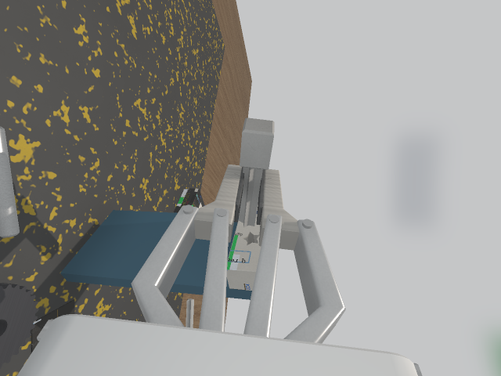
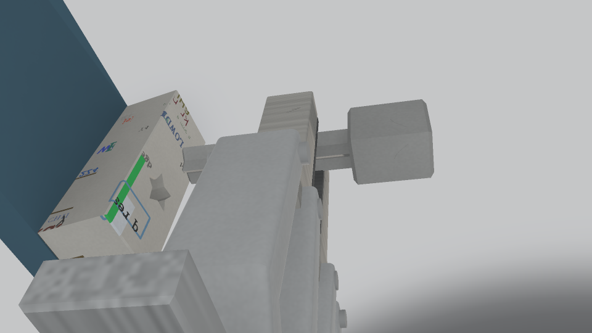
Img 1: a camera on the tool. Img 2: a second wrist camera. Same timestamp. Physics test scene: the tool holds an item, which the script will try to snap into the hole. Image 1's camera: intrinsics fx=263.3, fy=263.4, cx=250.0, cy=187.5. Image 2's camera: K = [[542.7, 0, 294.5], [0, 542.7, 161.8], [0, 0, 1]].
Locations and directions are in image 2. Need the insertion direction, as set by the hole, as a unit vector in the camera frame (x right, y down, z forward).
[-0.93, 0.26, 0.26]

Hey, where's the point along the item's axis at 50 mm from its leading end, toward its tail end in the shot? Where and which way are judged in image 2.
[359, 145]

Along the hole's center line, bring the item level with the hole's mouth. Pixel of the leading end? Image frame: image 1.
[248, 231]

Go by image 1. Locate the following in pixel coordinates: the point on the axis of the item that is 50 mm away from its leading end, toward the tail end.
[255, 157]

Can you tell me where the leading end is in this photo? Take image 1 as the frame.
[247, 222]

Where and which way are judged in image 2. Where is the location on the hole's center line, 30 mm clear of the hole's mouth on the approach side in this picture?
[254, 164]

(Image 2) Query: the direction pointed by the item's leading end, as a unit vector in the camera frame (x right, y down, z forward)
[-0.98, 0.10, 0.18]

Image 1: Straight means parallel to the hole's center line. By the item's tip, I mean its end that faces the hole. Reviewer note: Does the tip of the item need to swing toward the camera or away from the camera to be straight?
The tip needs to swing 3.3° toward the camera.

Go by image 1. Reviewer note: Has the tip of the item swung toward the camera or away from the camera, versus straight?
The tip has swung 3.3° away from the camera.

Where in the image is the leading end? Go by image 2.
[187, 164]

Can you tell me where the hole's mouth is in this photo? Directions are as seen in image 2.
[159, 190]

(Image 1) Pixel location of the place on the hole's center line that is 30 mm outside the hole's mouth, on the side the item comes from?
[247, 203]

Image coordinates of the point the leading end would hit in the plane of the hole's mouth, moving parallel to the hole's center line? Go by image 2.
[160, 171]

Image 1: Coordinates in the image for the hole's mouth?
[251, 238]

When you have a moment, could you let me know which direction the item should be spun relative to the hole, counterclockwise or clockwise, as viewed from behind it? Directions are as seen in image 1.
Clockwise

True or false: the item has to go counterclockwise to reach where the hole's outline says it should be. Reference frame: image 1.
False.

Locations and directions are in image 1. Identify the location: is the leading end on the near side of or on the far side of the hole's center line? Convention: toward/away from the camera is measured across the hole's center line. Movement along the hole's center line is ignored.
far side

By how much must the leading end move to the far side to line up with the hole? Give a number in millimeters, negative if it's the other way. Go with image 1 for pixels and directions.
-6

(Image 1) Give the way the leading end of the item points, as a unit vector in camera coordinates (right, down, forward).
[-0.09, 0.77, 0.63]

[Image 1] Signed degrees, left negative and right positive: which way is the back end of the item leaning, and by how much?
+9.9°

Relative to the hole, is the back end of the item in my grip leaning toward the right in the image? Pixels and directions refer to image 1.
Yes
